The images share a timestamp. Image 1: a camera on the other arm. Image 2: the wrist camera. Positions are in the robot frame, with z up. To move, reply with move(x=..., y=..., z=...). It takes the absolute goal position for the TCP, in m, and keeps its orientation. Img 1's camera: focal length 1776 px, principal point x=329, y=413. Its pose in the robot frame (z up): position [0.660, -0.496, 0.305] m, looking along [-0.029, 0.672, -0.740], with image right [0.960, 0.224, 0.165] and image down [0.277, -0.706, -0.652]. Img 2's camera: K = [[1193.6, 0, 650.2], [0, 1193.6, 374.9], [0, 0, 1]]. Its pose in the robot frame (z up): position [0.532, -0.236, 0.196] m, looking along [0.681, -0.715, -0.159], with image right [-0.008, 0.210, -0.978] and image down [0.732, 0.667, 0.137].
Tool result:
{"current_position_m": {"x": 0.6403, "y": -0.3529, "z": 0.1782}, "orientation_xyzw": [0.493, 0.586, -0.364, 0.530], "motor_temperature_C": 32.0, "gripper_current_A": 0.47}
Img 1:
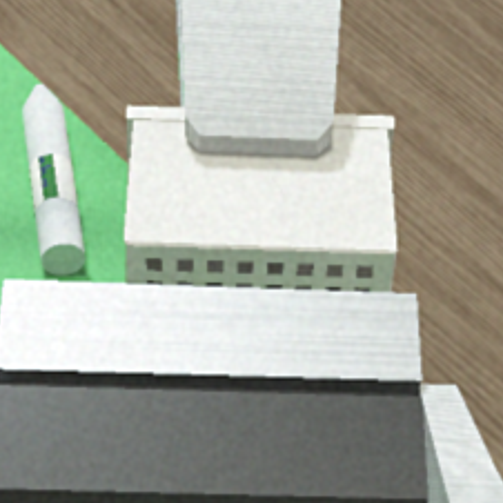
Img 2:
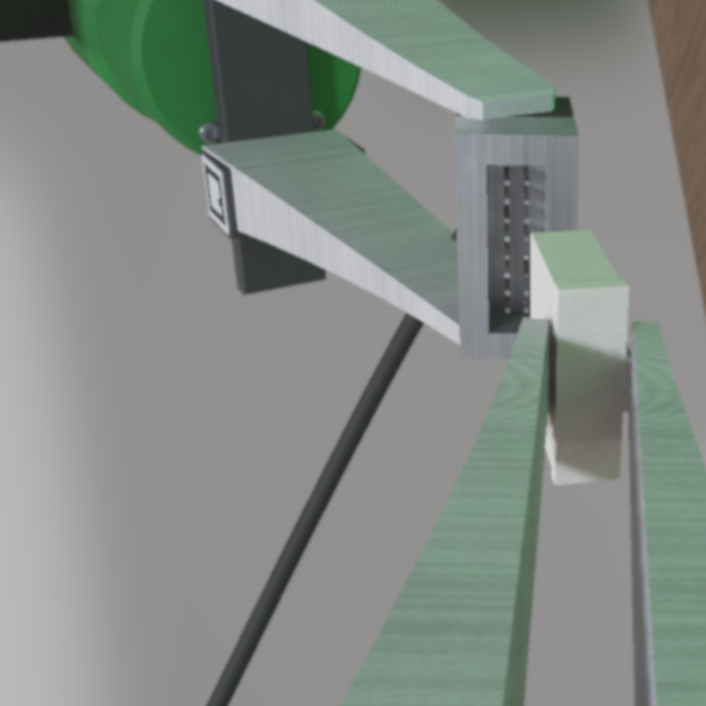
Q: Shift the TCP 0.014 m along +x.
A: move(x=0.6543, y=-0.3529, z=0.1782)

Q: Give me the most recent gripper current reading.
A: 0.47 A

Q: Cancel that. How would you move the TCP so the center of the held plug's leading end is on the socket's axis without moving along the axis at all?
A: move(x=0.6353, y=-0.3547, z=0.1834)
